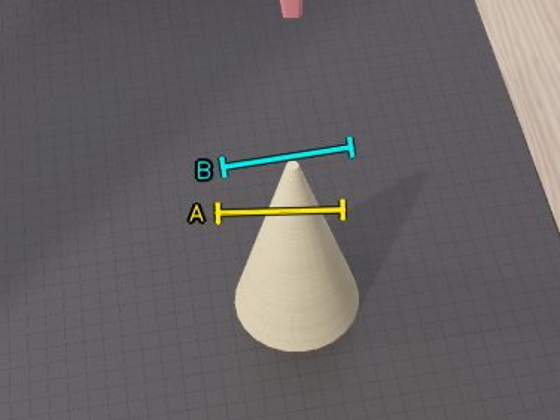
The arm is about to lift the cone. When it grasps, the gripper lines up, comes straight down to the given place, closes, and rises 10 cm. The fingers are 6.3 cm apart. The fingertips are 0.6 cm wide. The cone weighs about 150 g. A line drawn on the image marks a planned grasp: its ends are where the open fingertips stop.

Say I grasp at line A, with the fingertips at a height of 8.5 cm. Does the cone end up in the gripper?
Yes.
